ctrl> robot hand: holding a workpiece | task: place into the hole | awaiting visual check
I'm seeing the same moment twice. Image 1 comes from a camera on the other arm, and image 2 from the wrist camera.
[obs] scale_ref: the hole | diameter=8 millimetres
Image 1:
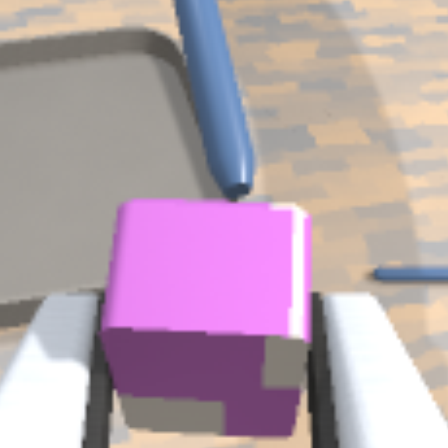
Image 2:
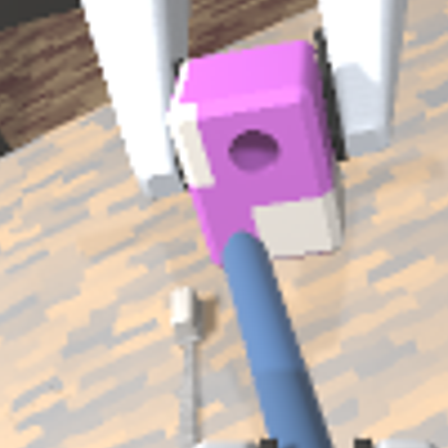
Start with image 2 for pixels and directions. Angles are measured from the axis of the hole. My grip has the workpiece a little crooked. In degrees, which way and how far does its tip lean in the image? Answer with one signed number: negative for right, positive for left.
11°

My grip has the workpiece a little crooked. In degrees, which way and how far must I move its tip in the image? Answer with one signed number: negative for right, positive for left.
-11°

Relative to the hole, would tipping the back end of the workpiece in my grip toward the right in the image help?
No

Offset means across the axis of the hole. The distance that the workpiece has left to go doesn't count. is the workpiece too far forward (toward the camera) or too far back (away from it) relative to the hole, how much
too far back, 9 mm

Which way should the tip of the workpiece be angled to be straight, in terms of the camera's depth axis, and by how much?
Toward the camera, 10°

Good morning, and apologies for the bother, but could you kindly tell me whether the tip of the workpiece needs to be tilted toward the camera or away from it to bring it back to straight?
Toward

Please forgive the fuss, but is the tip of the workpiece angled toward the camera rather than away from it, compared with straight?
No
